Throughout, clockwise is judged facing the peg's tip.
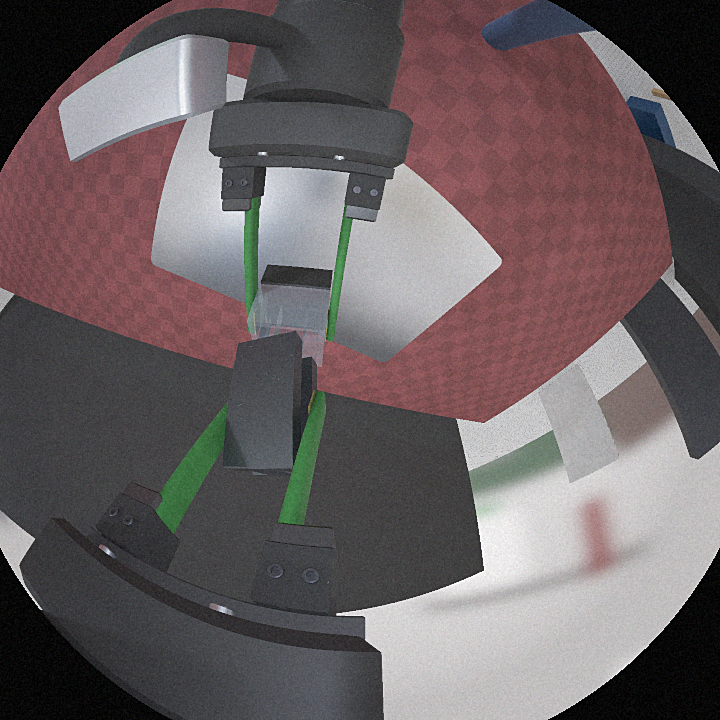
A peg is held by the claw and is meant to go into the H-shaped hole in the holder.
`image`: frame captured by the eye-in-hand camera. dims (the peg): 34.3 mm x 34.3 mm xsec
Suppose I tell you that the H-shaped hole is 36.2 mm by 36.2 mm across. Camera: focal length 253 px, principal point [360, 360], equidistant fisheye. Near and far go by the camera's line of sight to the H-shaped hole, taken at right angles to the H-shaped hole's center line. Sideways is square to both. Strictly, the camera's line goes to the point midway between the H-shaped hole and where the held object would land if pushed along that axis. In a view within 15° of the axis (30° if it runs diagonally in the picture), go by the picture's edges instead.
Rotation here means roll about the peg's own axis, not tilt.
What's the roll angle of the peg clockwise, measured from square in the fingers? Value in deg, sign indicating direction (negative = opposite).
10
